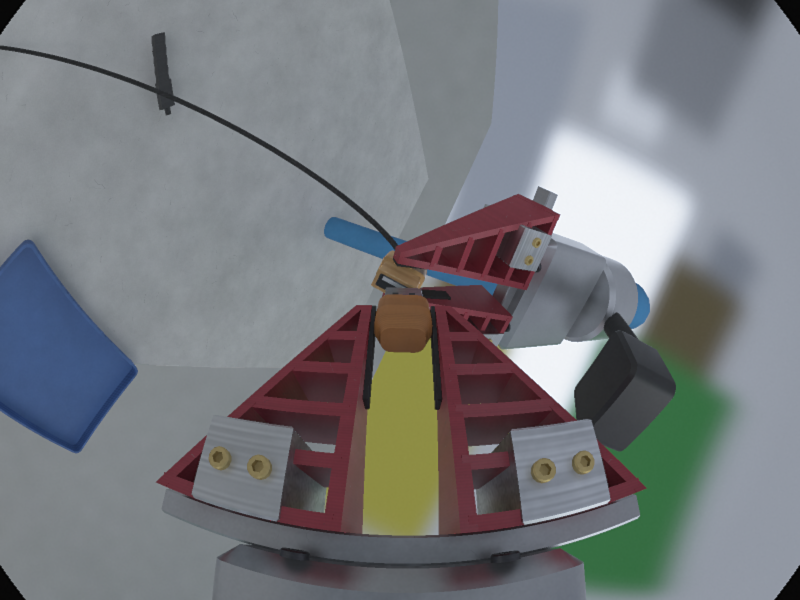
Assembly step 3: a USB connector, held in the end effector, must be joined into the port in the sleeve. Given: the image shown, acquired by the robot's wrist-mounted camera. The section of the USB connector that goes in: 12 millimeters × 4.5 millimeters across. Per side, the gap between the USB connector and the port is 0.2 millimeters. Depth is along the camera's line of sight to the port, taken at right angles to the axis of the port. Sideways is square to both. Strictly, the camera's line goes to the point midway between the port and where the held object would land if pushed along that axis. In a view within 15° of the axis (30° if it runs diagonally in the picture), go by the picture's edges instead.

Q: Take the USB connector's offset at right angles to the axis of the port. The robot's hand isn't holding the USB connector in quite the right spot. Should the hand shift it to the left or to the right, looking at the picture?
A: It should shift it to the left.

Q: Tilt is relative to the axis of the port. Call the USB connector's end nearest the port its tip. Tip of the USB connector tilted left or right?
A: Left

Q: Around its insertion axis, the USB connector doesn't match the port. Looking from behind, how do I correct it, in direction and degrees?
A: Clockwise by 25.0°

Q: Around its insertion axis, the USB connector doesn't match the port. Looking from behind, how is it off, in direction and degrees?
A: Counter-clockwise by 25.0°
